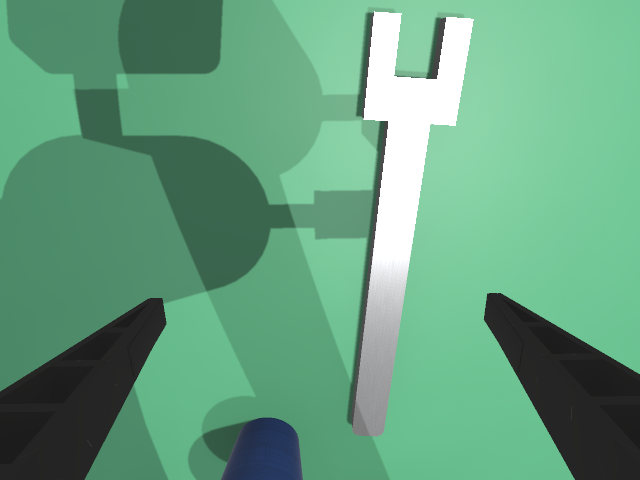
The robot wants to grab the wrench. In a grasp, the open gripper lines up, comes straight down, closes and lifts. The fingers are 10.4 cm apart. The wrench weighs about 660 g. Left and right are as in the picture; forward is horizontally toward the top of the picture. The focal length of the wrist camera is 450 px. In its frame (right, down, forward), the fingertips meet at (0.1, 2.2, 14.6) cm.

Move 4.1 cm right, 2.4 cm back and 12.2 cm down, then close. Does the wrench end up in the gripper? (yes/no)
yes
